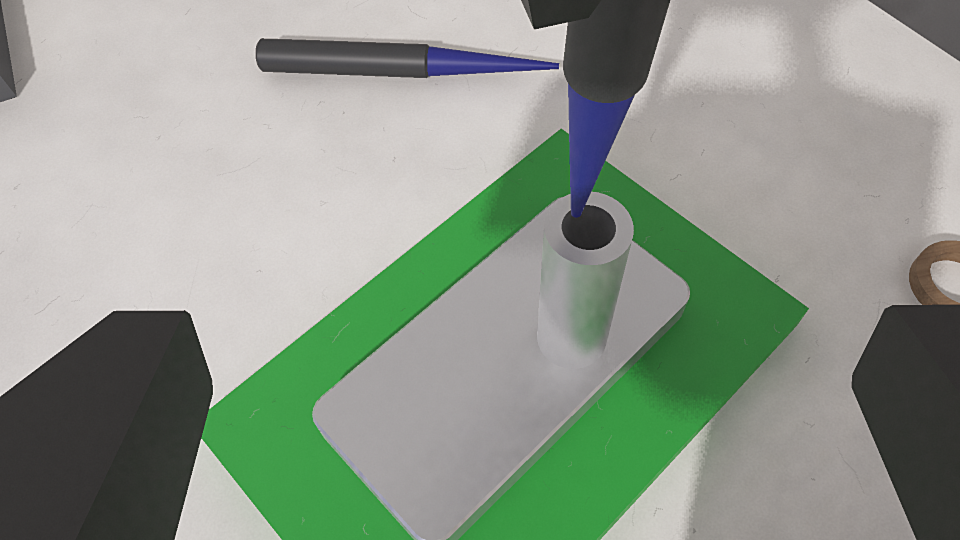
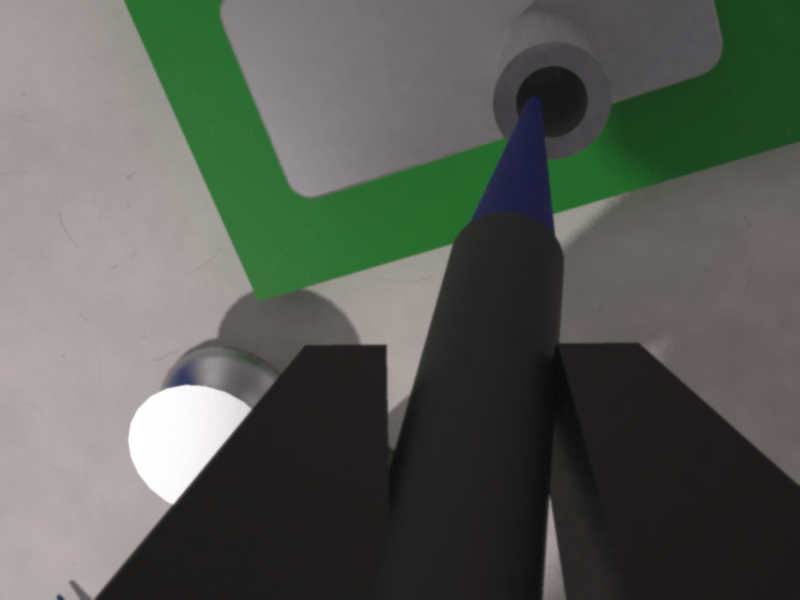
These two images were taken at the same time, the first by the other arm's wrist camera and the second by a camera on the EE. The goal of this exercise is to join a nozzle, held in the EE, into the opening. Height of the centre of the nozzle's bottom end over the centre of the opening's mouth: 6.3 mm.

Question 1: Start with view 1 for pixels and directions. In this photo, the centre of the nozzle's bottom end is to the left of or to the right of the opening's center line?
Left
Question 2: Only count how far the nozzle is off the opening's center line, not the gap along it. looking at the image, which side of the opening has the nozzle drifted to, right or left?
left
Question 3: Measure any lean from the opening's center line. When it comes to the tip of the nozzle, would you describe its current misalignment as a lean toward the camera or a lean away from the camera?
Away
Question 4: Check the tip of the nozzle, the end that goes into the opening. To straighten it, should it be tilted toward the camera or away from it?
Toward the camera
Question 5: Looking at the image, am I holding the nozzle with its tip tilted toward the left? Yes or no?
Yes
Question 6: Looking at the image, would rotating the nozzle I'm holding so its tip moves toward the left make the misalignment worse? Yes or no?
Yes
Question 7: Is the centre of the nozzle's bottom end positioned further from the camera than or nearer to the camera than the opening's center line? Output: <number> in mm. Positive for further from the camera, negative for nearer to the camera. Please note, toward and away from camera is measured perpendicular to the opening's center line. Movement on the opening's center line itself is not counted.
-1.0
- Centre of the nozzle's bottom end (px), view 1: [576, 212]
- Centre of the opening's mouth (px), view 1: [588, 227]
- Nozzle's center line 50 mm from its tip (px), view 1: [603, 76]
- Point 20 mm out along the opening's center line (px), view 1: [597, 172]
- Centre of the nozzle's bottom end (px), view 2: [534, 103]
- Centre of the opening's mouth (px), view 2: [551, 102]
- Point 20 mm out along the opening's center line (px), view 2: [556, 128]
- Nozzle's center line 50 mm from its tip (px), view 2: [508, 251]
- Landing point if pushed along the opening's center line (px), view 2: [533, 96]
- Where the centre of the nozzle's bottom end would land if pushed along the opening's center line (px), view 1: [574, 228]
